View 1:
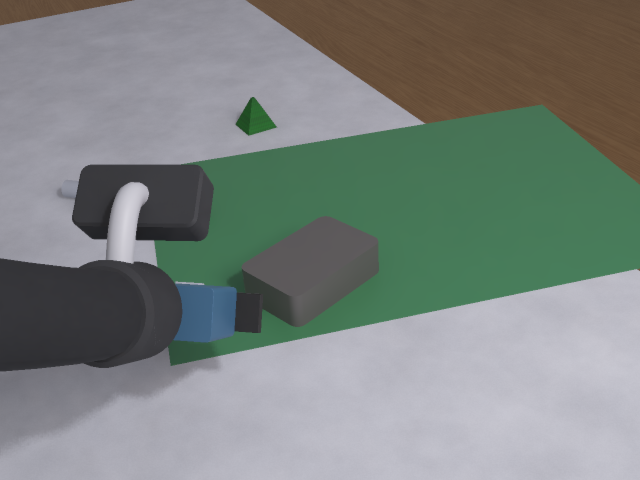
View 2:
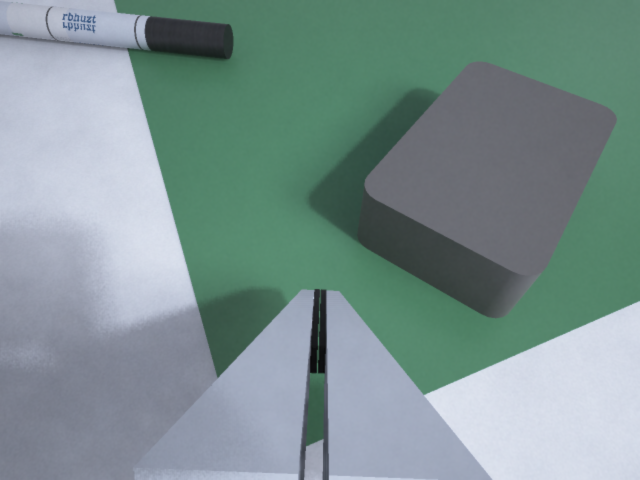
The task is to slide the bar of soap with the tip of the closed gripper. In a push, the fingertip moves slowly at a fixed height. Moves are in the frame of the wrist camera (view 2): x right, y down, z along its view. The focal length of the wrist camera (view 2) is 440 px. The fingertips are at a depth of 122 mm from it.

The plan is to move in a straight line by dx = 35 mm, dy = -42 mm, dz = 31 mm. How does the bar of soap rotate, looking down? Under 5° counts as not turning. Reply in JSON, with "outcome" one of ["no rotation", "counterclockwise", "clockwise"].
{"outcome": "clockwise"}
